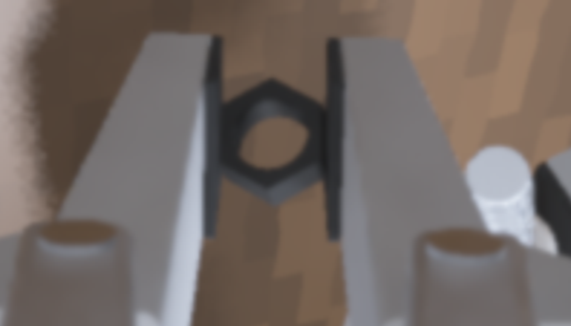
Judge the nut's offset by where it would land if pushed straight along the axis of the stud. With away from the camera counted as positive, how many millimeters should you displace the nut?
-7.8 mm
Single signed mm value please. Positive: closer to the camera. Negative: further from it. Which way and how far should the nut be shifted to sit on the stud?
7.8
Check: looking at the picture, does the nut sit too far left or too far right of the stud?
Too far left
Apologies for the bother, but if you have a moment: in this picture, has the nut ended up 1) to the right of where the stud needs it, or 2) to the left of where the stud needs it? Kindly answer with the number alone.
2
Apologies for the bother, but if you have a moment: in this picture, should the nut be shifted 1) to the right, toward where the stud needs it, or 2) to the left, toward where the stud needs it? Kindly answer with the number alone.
1
